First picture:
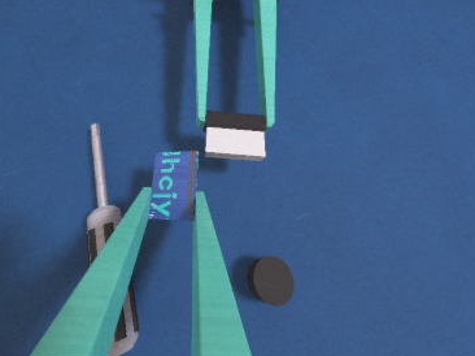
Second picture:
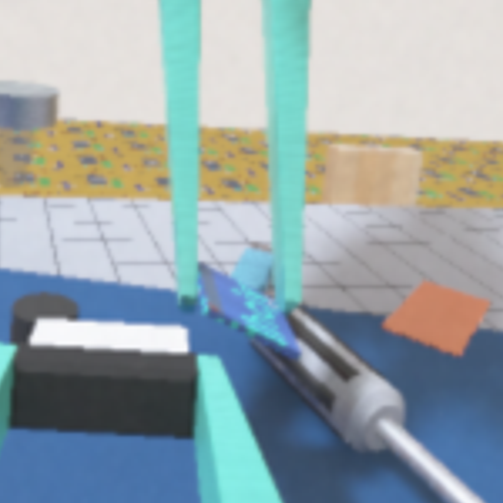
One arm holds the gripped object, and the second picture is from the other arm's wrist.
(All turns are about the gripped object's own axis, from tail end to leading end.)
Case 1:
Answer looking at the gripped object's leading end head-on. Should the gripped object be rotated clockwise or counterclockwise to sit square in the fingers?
counterclockwise
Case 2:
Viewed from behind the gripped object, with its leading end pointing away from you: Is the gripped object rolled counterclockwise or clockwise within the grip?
counterclockwise
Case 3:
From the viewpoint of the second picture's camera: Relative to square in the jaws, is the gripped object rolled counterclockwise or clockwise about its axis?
clockwise
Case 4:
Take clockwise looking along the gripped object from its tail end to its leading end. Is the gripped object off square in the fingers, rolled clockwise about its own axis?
no
